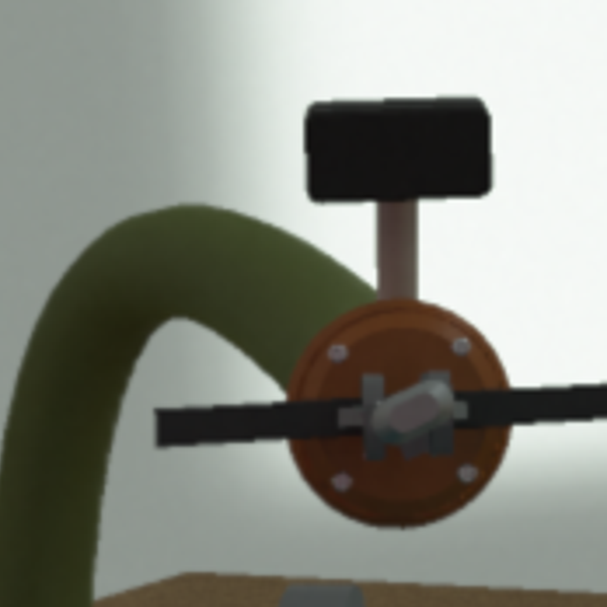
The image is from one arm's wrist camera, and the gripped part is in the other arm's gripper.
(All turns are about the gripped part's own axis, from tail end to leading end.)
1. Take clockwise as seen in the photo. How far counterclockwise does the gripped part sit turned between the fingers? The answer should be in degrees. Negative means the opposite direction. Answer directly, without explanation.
23
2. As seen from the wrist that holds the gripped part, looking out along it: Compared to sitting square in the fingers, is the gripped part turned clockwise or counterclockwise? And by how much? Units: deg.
23° clockwise
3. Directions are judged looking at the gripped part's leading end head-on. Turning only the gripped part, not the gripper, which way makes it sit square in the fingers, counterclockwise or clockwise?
Clockwise
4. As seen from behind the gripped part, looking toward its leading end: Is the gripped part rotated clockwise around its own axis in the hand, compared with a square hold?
Yes
